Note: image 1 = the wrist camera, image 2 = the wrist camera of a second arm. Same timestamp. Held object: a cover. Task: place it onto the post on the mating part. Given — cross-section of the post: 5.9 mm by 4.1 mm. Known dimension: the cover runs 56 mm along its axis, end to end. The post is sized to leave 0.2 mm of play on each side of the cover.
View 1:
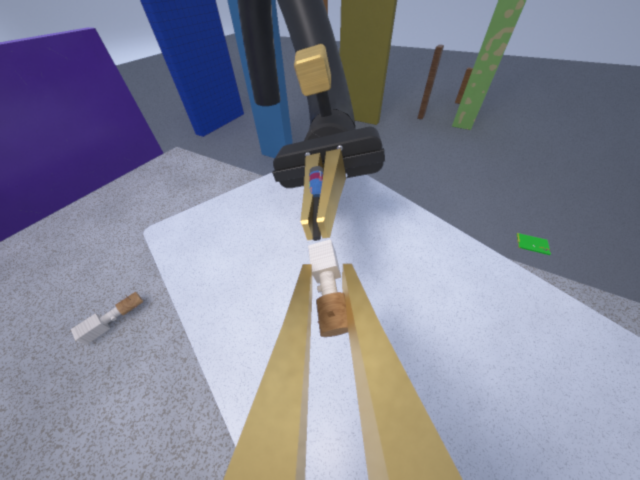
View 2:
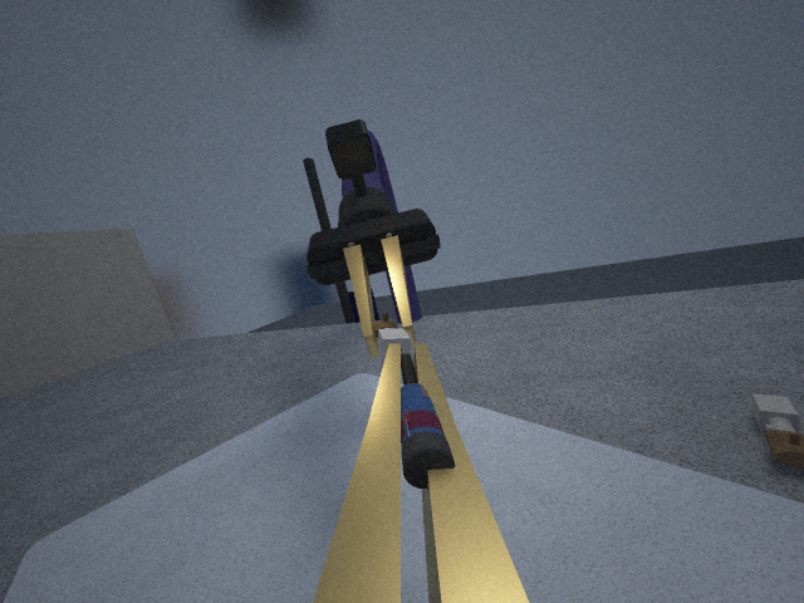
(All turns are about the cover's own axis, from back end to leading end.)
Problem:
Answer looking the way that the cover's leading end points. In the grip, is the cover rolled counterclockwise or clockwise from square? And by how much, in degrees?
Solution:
15 degrees counterclockwise
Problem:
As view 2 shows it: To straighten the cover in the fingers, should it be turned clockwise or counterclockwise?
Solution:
Counterclockwise
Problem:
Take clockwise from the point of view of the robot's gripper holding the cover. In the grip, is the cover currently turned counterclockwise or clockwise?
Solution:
Counterclockwise
